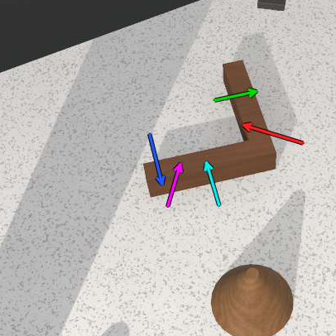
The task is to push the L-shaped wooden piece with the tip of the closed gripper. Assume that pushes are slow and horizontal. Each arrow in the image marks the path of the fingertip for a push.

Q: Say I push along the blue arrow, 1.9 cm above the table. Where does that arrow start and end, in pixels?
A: From [149, 134] to [162, 183]

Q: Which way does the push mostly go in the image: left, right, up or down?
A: down

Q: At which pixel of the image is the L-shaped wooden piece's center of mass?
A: [226, 138]

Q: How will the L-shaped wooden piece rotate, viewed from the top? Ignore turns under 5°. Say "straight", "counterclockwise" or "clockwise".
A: counterclockwise
